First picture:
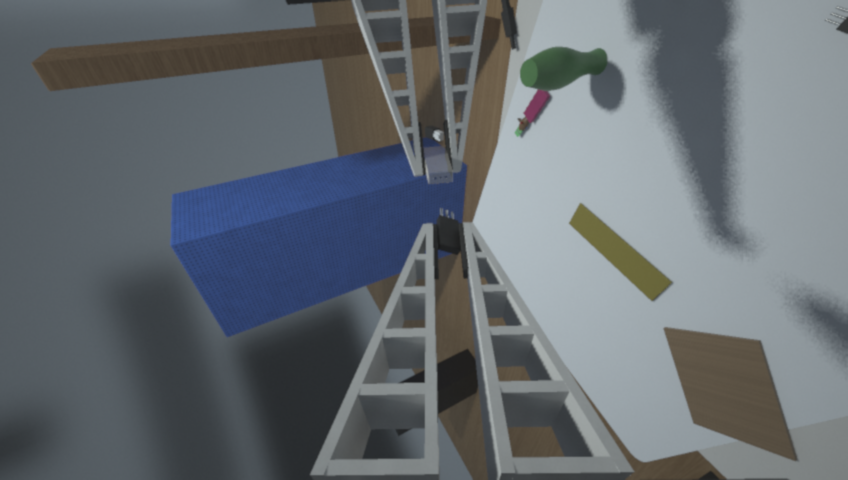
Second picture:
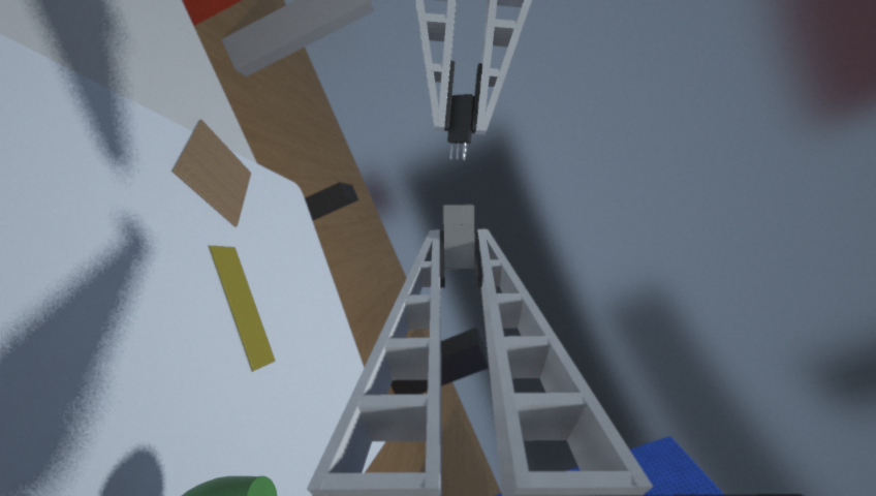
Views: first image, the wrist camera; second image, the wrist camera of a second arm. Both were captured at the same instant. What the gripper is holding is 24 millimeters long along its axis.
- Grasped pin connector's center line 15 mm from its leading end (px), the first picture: [448, 233]
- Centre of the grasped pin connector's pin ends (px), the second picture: [457, 159]
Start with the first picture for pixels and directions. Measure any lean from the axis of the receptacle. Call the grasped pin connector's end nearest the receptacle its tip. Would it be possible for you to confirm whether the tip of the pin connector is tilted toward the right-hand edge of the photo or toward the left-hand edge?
It is tilted toward the right-hand edge.
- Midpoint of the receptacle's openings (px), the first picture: [440, 177]
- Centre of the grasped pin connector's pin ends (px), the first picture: [446, 210]
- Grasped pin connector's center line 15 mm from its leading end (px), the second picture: [461, 120]
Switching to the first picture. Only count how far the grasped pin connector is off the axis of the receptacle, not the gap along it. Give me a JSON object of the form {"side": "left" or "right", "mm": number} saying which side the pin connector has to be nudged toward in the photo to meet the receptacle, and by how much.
{"side": "right", "mm": 1.1}
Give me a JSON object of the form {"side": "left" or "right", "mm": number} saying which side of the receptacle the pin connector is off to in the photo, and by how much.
{"side": "left", "mm": 1.1}
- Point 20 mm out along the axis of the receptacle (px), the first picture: [447, 203]
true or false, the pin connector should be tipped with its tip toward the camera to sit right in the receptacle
true
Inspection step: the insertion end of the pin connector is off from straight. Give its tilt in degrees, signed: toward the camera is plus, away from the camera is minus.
-2.0°
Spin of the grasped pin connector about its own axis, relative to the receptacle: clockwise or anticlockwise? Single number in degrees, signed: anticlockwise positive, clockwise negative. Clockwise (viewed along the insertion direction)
-23.7
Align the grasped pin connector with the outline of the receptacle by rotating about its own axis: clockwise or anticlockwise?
Anticlockwise
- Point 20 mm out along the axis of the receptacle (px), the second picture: [457, 152]
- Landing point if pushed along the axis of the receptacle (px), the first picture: [440, 186]
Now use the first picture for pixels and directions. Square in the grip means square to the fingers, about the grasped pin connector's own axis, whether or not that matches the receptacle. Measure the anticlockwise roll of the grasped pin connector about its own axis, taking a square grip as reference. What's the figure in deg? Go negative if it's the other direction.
-23.7
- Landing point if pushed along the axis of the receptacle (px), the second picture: [458, 206]
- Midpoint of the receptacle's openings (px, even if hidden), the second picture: [458, 205]
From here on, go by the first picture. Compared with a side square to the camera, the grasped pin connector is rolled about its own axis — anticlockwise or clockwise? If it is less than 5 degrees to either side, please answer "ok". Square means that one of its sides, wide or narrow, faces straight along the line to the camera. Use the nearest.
Clockwise
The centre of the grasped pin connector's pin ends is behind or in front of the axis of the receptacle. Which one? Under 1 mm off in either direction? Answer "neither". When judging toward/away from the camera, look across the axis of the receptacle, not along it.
Behind
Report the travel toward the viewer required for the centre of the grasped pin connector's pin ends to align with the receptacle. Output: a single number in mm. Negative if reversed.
4.9
